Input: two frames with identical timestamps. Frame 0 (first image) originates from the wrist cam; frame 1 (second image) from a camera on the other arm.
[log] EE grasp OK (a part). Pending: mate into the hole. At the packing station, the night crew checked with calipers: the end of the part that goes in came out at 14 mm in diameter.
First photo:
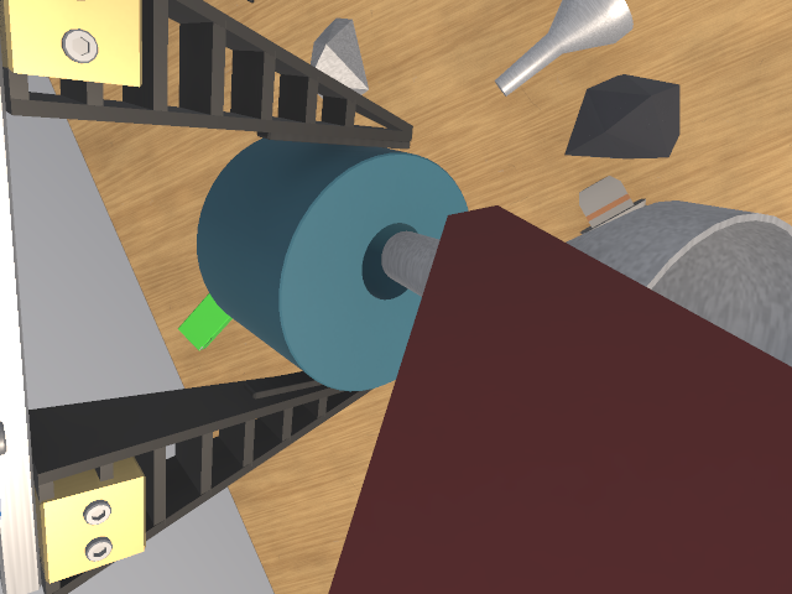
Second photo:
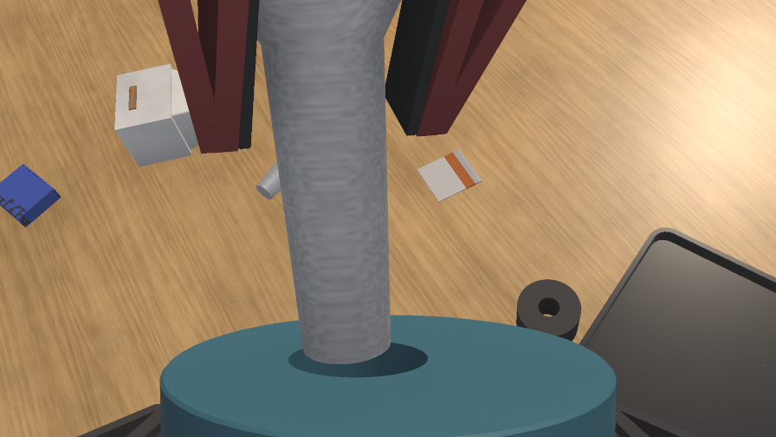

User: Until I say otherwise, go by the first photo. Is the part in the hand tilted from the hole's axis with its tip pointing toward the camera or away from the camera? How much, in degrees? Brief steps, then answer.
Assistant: If it were straight, the part would be seen about 45° from end-on
It's seen about 33° from end-on
Its rear end leans 45 - 33 = 12° toward the camera, so its tip points away from the camera
=> away, 12°
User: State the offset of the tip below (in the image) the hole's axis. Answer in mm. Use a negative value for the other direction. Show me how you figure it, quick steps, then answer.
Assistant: Tip at (404, 256), hole at (393, 262)
Gap along the axis ≈ 1.3 mm
Pushed straight in, it lands at (400, 254)
Its miss has a component of 9.1 px up in the image
Scale that way ≈ 4.58 px/mm
Offset = 9.1 / 4.58 = 2.0 mm
=> -2.0
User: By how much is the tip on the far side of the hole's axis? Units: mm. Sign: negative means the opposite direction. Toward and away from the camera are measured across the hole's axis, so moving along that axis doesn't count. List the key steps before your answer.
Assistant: The first photo: tip at (404, 256), hole at (393, 262)
The second photo: tip at (347, 344), hole at (358, 357)
Let g be the gap along the axis, d the offset away from the first photo's camera, and s the offset downward in the first photo
s ≈ -2.0 mm
In the first photo it looks 1.6 mm out along the axis: 0.69 g + 0.72 d + 0.01 s = 1.6
In the second photo it looks 1.7 mm out along the axis: 0.97 g + 0.24 d - 0.1 s = 1.7
Solving: g = 1.3 mm, d = 1.0 mm
=> 1.0
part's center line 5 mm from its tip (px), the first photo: (415, 261)
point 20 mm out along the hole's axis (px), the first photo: (459, 289)
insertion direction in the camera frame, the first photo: [-0.64, -0.31, 0.70]
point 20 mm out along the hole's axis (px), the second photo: (357, 197)
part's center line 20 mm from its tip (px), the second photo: (334, 191)
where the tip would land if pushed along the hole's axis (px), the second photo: (347, 354)
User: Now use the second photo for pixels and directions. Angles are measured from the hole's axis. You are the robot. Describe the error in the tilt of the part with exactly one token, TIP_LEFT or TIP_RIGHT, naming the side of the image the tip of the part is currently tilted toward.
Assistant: TIP_RIGHT
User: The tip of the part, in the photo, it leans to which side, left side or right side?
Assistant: right
